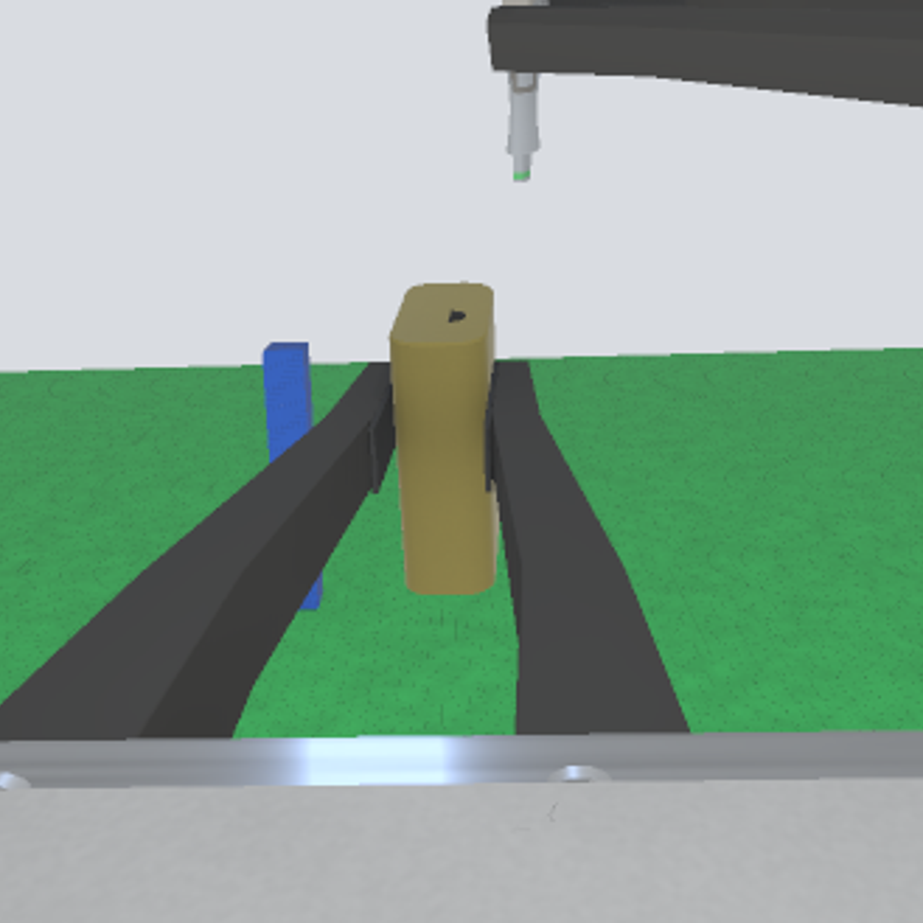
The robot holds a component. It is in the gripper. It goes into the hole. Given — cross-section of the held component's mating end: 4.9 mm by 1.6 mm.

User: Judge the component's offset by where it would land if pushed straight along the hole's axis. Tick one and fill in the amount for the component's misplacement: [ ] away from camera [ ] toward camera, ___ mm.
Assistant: Away from camera, 49 mm
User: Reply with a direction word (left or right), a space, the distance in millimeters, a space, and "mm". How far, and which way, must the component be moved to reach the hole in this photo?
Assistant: left 12 mm
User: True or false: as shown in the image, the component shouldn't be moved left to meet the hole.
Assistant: False
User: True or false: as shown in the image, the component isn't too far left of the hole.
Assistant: True
